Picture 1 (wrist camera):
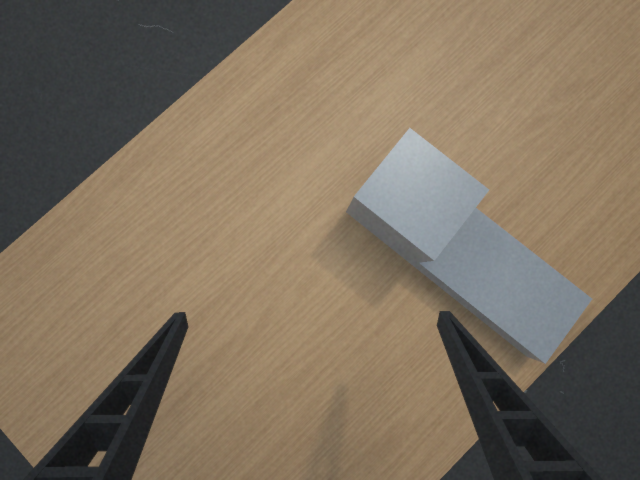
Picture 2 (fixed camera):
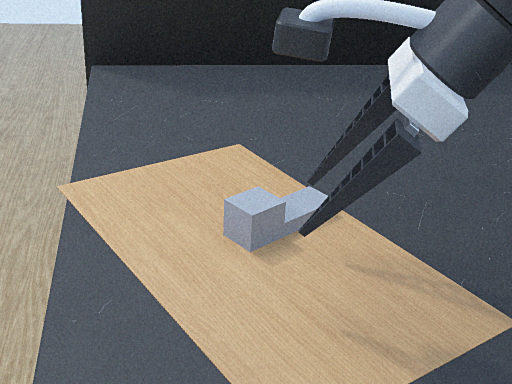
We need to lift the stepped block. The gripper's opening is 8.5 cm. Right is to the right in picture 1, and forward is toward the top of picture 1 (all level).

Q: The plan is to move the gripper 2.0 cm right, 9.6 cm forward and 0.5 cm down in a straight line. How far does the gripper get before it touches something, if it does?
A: All the way
